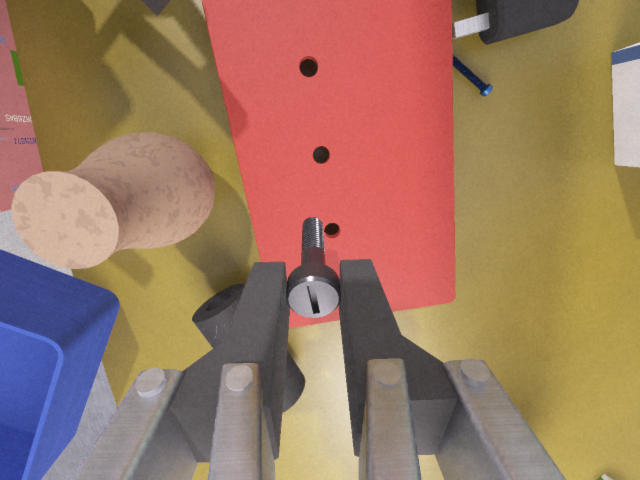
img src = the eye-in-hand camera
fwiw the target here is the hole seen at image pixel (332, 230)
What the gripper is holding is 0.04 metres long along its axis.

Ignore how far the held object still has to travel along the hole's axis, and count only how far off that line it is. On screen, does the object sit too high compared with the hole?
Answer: Yes

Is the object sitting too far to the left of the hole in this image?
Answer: Yes

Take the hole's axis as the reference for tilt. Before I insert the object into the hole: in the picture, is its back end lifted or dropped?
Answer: Dropped

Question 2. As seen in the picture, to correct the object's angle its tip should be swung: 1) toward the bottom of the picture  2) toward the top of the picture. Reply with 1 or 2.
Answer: 1
